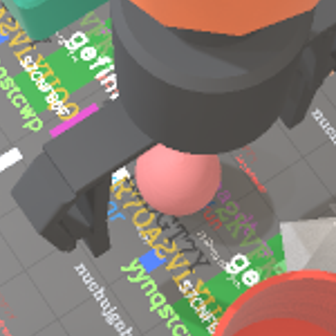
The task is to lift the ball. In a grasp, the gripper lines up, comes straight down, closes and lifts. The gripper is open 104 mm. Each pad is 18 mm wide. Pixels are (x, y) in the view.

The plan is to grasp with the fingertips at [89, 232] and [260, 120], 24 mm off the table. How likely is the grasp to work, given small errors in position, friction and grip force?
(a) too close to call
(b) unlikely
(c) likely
c
